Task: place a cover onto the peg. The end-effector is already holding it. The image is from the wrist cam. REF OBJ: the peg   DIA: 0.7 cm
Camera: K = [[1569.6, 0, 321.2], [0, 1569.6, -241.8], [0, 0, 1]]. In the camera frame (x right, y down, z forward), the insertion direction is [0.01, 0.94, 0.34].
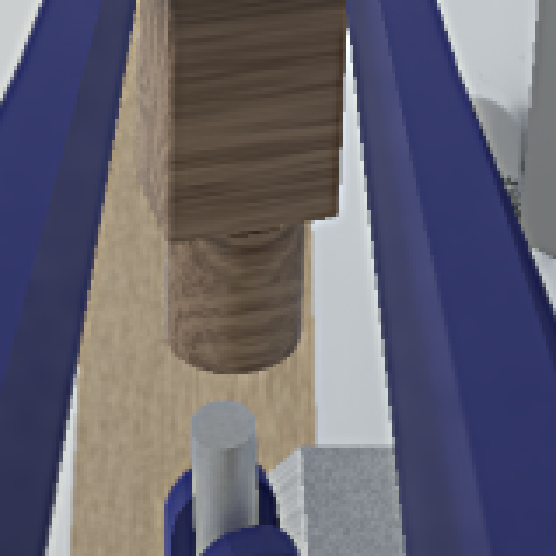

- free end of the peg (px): [222, 424]
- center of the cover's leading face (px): [233, 332]
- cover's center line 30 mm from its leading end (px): [240, 66]
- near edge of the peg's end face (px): [223, 449]
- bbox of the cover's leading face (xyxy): [164, 291, 301, 376]
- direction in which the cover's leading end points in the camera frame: [-0.04, 0.96, 0.27]
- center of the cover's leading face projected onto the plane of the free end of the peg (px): [237, 439]
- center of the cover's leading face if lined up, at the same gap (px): [218, 318]

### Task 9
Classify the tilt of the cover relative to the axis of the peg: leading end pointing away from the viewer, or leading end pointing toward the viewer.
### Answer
toward

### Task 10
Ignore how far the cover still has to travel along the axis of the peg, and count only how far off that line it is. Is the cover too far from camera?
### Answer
No

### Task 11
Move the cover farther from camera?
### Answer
Yes

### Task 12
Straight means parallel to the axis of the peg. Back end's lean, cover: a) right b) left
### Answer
a

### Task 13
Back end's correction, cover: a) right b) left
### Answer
b
